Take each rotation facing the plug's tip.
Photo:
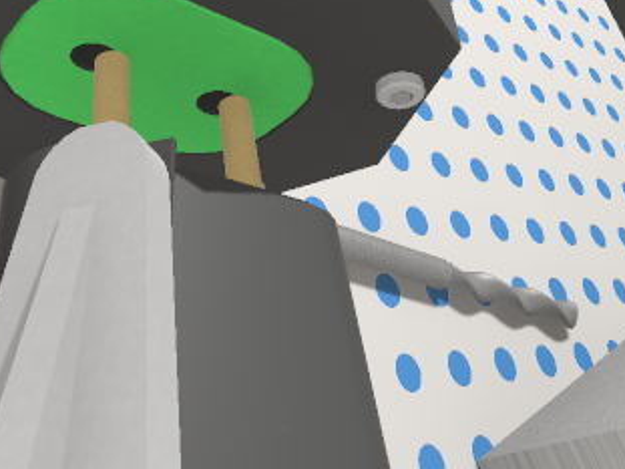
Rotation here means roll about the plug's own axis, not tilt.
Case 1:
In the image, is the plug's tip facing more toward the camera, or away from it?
away
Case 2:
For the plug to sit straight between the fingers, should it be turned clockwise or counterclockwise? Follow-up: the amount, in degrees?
31.7° counterclockwise
